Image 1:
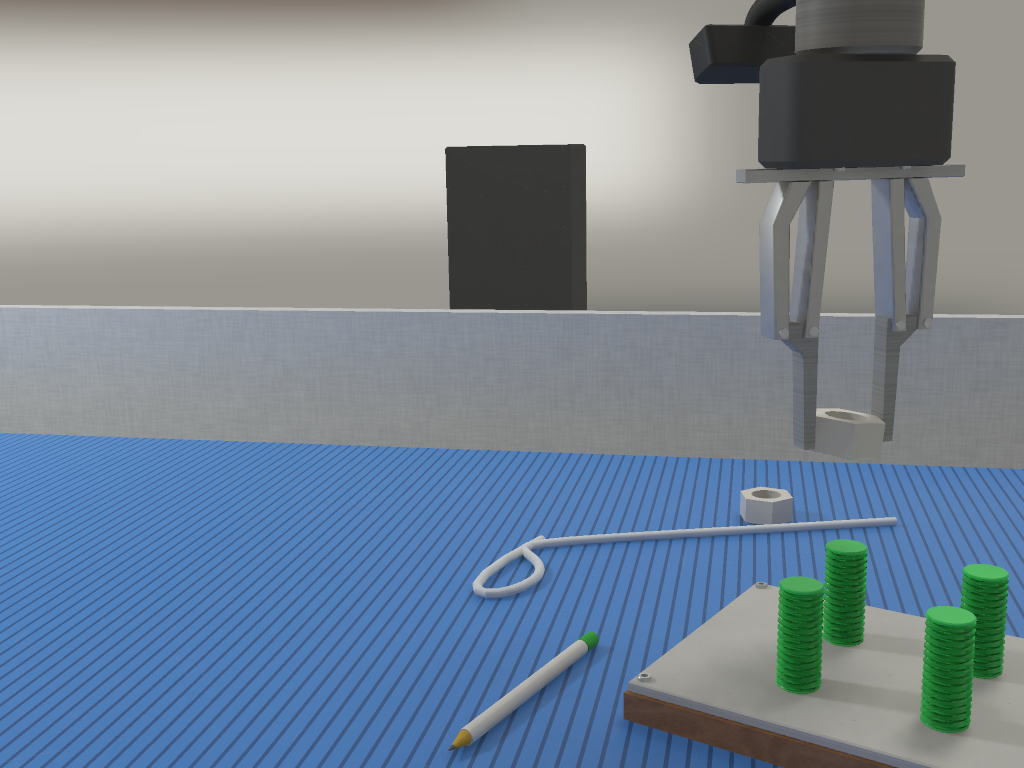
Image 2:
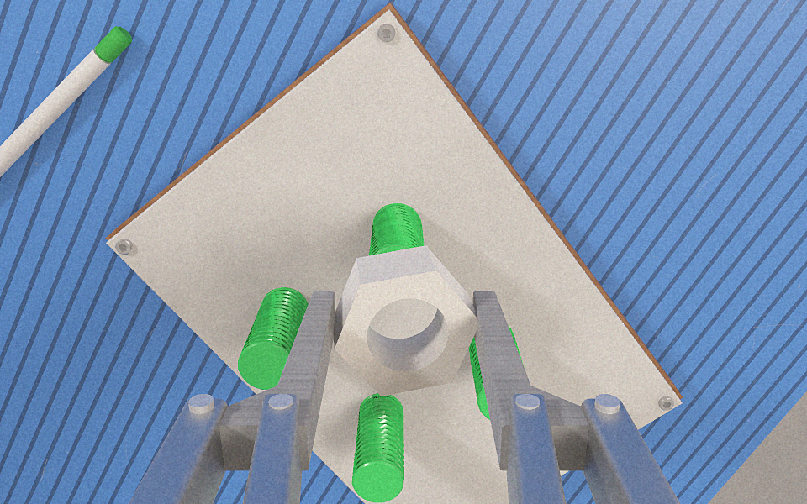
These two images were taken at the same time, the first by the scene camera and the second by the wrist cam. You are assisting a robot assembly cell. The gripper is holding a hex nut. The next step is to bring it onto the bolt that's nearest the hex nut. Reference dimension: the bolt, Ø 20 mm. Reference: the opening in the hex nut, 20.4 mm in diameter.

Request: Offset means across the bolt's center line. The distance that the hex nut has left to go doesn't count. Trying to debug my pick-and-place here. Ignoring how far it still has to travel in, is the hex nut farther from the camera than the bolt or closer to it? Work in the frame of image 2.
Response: Closer
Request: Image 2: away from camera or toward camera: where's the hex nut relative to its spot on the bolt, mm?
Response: toward camera, 10 mm
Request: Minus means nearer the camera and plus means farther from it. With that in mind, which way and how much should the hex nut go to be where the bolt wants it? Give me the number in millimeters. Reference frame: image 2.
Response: +10 mm
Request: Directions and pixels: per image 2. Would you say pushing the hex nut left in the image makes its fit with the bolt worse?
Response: No
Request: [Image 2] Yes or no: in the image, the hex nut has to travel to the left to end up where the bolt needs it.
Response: Yes
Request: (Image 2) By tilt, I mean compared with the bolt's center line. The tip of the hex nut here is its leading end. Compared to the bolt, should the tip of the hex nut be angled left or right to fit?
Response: Right.
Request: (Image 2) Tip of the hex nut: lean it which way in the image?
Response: Right
